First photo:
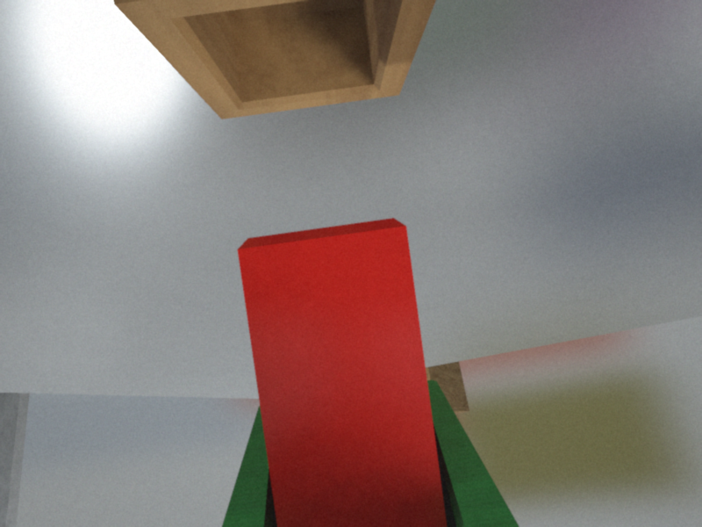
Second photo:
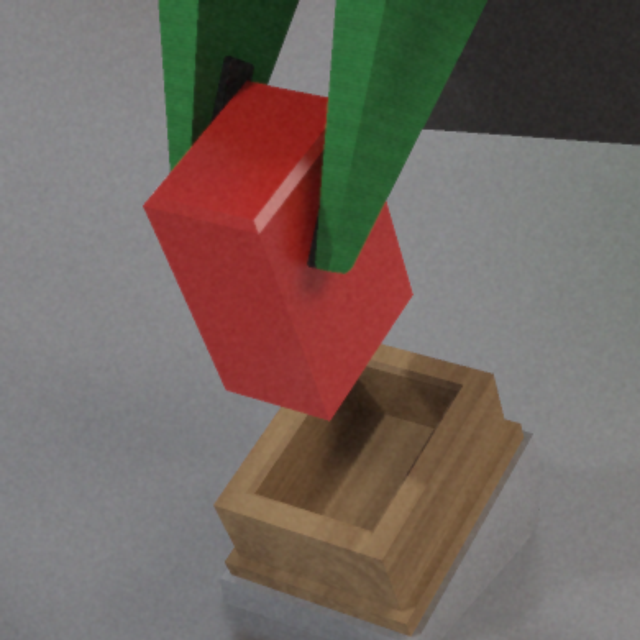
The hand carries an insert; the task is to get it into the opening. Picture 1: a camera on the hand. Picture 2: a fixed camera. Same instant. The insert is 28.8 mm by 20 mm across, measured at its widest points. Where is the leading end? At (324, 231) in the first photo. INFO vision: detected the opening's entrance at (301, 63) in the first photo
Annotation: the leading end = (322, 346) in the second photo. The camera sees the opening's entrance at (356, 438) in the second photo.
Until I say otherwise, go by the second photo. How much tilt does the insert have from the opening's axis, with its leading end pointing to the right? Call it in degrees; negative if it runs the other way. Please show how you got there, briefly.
Leading end at (322, 346)
30 mm back along its center line: (275, 215)
If it were straight, that would be at (275, 215)
The difference has a component of 0.0 px to the right
At about 6.63 px/mm, that's 0.0 / 6.63 = 0.0 mm
Its rear end leans asin(0.0 / 30) = 0° that way
So: 0
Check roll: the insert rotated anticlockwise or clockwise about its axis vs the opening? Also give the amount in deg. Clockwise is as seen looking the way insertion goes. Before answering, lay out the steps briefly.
Across its leading end, its midline runs from (278, 334) to (368, 358)
Matched to the opening, that would run from (278, 334) to (368, 358)
So it's rolled about 0°
So: 0°
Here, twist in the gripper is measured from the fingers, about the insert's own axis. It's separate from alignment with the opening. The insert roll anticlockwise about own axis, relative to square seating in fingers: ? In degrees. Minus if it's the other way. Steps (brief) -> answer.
Across its leading end, its midline runs from (278, 334) to (368, 358)
Square in the fingers, that would run from (278, 334) to (368, 358)
So it's rolled about 0°
So: 0
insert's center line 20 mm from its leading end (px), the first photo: (343, 364)
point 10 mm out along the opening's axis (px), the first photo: (310, 132)
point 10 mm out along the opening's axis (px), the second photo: (343, 402)
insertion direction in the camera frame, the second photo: [0.14, 0.64, 0.76]
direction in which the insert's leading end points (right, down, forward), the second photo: [0.14, 0.64, 0.76]
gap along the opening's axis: 24.7 mm
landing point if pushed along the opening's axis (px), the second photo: (356, 438)
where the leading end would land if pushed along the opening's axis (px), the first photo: (301, 63)
